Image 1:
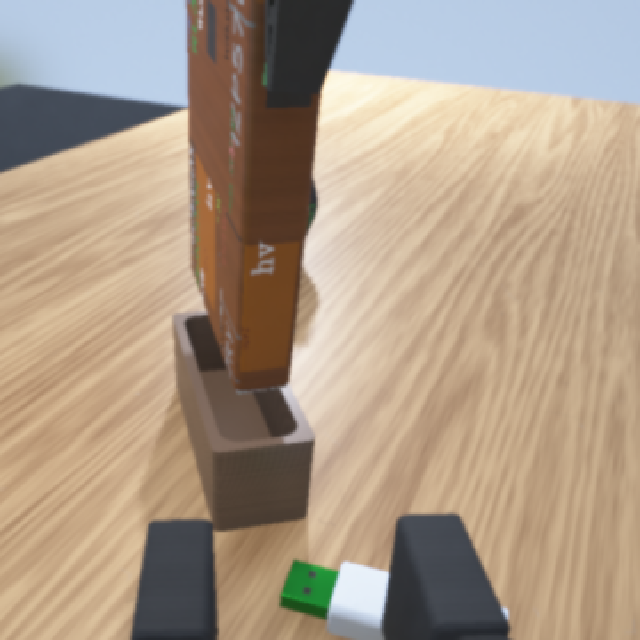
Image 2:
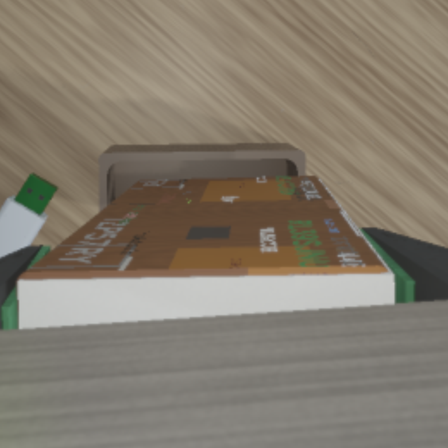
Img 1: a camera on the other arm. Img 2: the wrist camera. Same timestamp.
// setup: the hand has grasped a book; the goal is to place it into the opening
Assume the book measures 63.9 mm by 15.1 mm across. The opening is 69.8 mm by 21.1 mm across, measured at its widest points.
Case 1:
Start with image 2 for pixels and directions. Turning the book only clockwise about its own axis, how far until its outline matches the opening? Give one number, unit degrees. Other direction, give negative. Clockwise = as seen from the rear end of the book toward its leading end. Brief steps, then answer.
Across its leading end, its midline runs from (138, 201) to (318, 196)
Matched to the opening, that would run from (138, 198) to (318, 199)
So it's rolled about 1° counterclockwise
Final answer: +1
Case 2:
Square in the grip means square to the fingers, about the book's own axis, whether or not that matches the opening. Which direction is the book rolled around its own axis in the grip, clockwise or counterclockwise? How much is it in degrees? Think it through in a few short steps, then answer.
Across its leading end, its midline runs from (138, 201) to (318, 196)
Square in the fingers, that would run from (138, 201) to (318, 196)
So it's rolled about 0°
Final answer: 0°
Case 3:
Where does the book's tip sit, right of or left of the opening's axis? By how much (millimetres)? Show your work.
Leading end at (227, 198), opening at (204, 188)
Gap along the axis ≈ 10.6 mm
Pushed straight in, it lands at (225, 193)
Its miss has a component of 21.3 px right
Scale that way ≈ 2.72 px/mm
Offset = 21.3 / 2.72 = 7.8 mm
Final answer: Right, 7.8 mm
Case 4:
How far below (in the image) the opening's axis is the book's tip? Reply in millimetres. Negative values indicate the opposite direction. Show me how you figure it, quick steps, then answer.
Leading end at (227, 198), opening at (204, 188)
Gap along the axis ≈ 10.6 mm
Pushed straight in, it lands at (225, 193)
Its miss has a component of 5.0 px down in the image
Scale that way ≈ 2.73 px/mm
Offset = 5.0 / 2.73 = 1.8 mm
Final answer: +1.8
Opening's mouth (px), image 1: (234, 367)
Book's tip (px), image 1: (235, 323)
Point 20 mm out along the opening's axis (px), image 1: (235, 306)
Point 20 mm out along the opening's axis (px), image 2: (206, 199)
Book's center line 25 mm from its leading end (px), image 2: (224, 214)
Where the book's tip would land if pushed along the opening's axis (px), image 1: (235, 354)
